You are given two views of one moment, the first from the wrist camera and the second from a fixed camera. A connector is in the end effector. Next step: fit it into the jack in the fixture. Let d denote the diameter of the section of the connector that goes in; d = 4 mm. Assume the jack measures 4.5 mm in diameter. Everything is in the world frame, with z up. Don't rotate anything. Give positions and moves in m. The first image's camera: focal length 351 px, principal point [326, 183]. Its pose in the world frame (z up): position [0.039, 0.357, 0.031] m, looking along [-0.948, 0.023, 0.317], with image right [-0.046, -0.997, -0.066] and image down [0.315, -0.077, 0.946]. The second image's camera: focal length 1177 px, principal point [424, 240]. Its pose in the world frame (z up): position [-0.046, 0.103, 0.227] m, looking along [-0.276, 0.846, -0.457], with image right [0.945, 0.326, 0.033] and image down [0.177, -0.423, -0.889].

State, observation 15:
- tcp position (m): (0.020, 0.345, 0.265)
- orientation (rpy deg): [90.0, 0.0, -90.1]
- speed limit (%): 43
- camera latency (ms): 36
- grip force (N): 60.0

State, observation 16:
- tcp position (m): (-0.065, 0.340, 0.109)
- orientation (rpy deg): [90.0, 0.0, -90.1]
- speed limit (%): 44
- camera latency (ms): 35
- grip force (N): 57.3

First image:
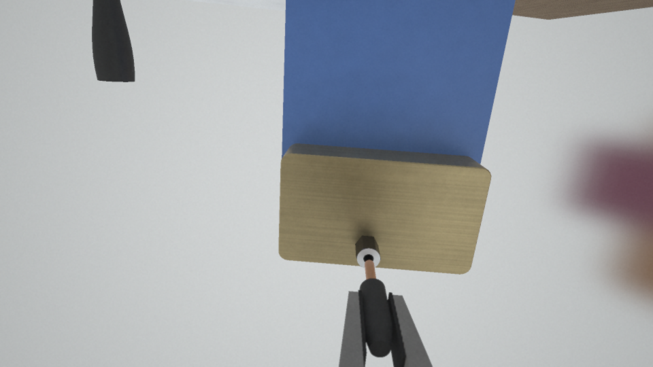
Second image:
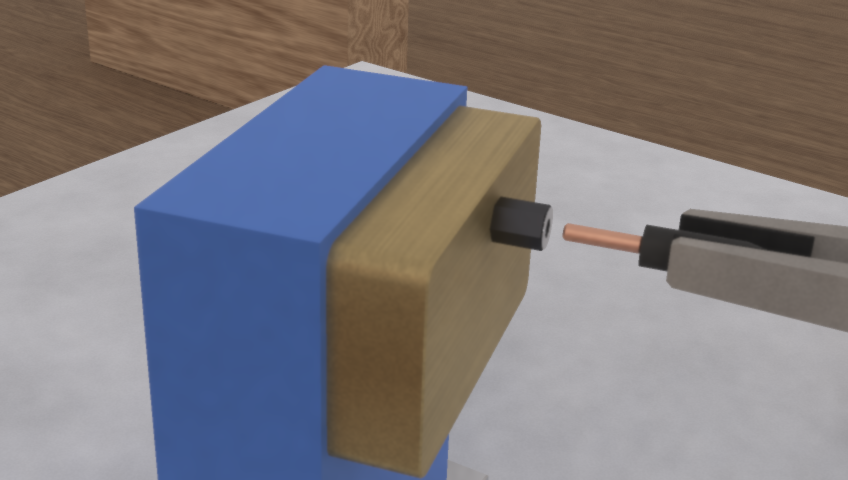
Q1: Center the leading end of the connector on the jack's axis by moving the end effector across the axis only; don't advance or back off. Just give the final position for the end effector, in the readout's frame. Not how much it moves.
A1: (-0.065, 0.340, 0.109)
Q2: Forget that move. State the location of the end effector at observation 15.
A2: (0.020, 0.345, 0.265)
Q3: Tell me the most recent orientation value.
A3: [90.0, 0.0, -90.1]
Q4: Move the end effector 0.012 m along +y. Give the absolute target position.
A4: (-0.065, 0.352, 0.109)
